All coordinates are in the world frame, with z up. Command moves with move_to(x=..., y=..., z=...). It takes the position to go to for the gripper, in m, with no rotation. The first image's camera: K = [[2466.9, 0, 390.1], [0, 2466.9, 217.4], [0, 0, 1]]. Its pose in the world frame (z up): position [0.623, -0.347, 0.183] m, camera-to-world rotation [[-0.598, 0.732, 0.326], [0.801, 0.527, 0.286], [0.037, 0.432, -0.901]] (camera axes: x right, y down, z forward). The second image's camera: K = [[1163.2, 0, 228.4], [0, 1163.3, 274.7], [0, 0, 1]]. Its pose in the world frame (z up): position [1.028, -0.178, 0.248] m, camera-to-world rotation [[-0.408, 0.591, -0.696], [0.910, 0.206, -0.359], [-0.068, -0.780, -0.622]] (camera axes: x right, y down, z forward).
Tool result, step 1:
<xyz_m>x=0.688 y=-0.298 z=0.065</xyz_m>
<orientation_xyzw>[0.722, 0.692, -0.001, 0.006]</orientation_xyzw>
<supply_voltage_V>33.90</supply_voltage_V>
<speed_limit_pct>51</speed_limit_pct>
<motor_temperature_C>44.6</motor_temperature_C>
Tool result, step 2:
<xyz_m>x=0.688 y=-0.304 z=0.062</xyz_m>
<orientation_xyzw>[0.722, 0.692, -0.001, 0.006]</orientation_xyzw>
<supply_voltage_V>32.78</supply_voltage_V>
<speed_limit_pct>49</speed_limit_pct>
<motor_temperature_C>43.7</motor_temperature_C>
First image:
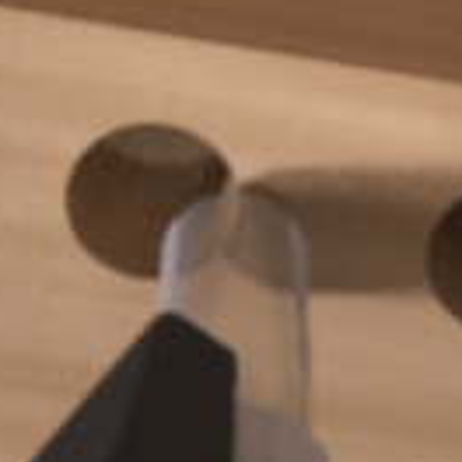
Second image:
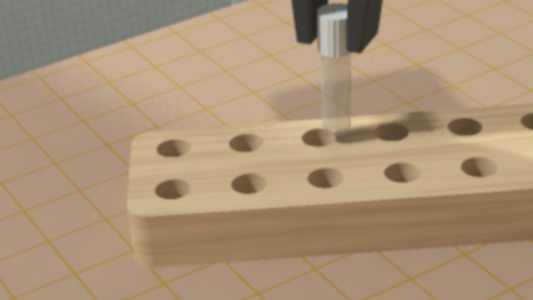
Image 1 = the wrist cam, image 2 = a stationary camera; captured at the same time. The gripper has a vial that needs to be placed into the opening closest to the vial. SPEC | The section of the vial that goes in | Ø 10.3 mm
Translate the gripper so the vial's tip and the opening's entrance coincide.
move_to(x=0.690, y=-0.310, z=0.058)
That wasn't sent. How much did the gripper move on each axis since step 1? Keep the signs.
x=0.000 y=-0.006 z=-0.003
